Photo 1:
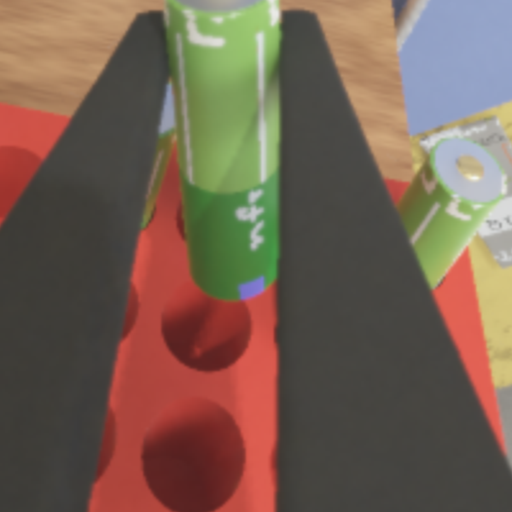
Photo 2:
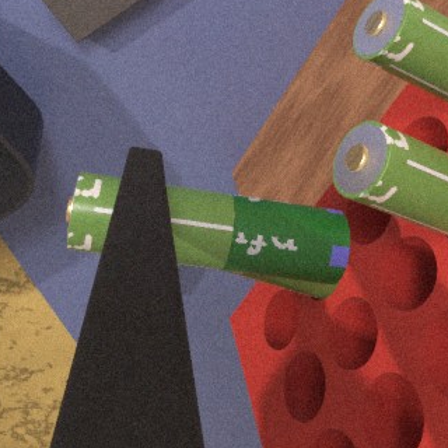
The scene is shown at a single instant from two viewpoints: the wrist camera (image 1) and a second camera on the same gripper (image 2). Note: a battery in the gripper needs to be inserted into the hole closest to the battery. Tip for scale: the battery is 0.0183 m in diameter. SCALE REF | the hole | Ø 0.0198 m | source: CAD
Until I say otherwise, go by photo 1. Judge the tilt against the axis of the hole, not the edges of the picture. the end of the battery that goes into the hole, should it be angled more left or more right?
left
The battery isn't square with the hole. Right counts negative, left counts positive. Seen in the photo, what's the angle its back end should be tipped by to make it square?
-18°
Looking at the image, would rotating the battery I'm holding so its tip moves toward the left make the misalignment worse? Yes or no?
No
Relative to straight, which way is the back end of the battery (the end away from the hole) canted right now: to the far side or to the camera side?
Far side
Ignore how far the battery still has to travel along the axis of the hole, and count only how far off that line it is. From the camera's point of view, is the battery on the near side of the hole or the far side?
The far side.
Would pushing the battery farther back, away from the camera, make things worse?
Yes
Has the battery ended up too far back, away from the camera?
Yes
